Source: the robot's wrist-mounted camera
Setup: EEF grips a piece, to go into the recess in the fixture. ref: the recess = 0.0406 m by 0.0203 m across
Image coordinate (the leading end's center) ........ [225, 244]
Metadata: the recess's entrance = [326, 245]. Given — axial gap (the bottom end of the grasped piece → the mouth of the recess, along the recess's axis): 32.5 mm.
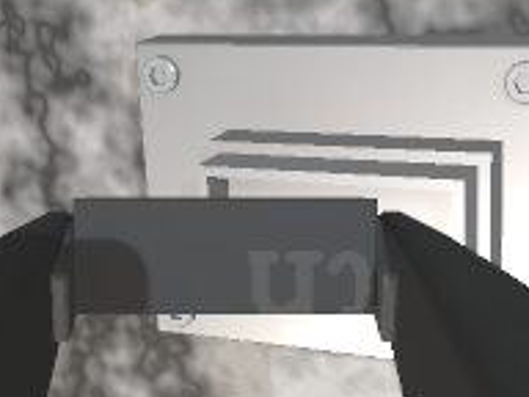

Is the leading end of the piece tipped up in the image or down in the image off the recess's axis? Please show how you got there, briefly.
Leading end at [225, 244]
20 mm back along its center line: [225, 251]
If it were straight, that would be at [155, 295]
The difference has a component of 46.5 px up in the image
At about 7.99 px/mm, that's 46.5 / 7.99 = 5.8 mm
Its back end leans asin(5.8 / 20) = 17° that way, so its leading end points down in the image
Answer: Down
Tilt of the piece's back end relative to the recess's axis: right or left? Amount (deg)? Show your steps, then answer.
Leading end at [225, 244]
20 mm back along its center line: [225, 251]
If it were straight, that would be at [155, 295]
The difference has a component of 61.7 px right
At about 7.78 px/mm, that's 61.7 / 7.78 = 7.9 mm
Its back end leans asin(7.9 / 20) = 23° that way, so its leading end points left
Answer: Right, 23°
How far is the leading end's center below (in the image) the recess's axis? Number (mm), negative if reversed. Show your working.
Leading end at [225, 244], recess at [326, 245]
Gap along the axis ≈ 32.5 mm
Pushed straight in, it lands at [311, 181]
Its miss has a component of 61.8 px up in the image
Scale that way ≈ 6.04 px/mm
Offset = 61.8 / 6.04 = 10.2 mm
Answer: -10.2
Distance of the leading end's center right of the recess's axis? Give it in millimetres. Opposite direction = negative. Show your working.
Leading end at [225, 244], recess at [326, 245]
Gap along the axis ≈ 32.5 mm
Pushed straight in, it lands at [311, 181]
Its miss has a component of 17.0 px left
Scale that way ≈ 6.03 px/mm
Offset = 17.0 / 6.03 = 2.8 mm
Answer: -2.8
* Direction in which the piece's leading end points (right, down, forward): [0.00, -0.03, 1.00]
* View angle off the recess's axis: 27°
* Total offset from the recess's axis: 10.6 mm
